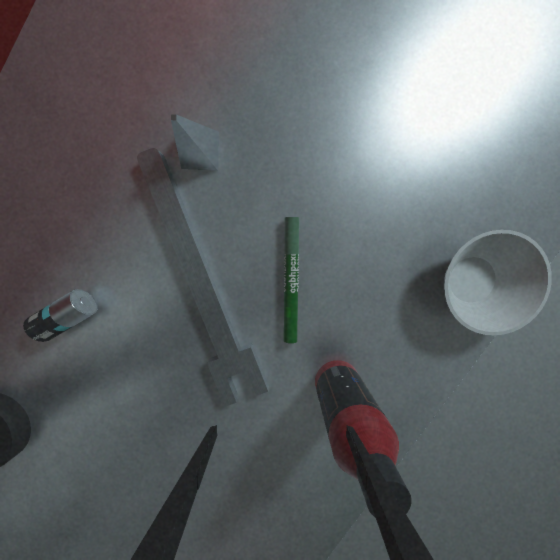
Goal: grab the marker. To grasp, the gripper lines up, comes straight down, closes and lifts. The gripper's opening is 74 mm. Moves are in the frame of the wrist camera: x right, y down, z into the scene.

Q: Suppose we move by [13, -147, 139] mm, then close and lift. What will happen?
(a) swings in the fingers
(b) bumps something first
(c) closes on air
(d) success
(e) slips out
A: d

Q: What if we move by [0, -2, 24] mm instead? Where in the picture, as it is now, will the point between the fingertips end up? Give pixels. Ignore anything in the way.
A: [281, 405]

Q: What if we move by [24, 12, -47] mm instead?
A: [344, 530]

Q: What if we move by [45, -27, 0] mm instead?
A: [359, 383]

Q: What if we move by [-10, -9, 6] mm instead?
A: [264, 408]

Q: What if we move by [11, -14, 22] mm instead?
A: [298, 389]

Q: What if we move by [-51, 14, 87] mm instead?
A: [224, 390]

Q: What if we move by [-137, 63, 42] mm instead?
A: [95, 483]

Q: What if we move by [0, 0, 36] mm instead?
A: [281, 401]
